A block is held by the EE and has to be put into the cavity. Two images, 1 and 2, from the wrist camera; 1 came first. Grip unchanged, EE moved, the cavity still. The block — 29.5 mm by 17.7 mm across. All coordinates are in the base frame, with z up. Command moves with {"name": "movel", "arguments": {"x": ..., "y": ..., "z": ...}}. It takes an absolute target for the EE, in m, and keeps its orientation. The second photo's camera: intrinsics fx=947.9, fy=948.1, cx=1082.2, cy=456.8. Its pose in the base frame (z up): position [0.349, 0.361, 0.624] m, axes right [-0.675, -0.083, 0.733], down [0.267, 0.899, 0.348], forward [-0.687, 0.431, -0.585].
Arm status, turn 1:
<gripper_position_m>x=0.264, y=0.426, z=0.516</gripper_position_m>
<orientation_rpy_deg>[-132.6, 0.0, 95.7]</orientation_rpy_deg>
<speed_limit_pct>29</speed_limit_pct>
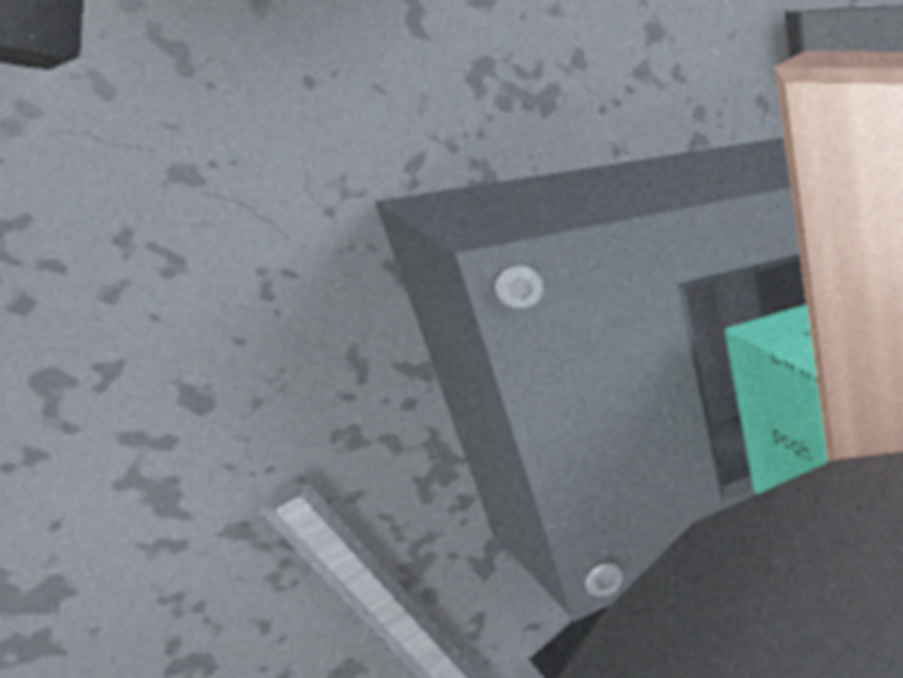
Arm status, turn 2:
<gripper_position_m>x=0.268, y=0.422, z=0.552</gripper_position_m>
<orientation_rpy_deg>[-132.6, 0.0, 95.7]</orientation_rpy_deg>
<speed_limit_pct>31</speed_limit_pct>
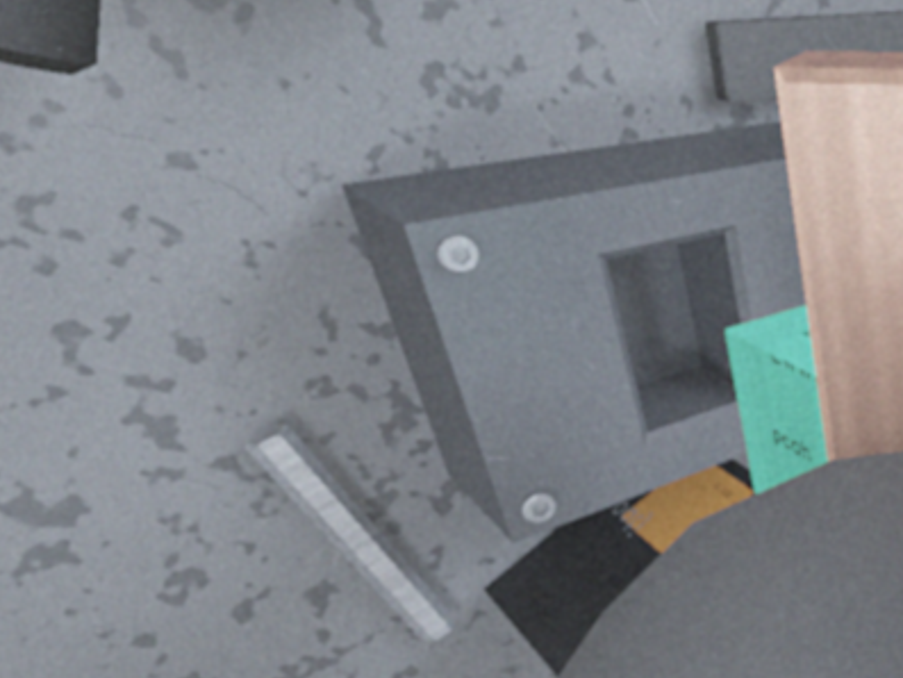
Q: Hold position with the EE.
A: {"name": "movel", "arguments": {"x": 0.268, "y": 0.422, "z": 0.552}}
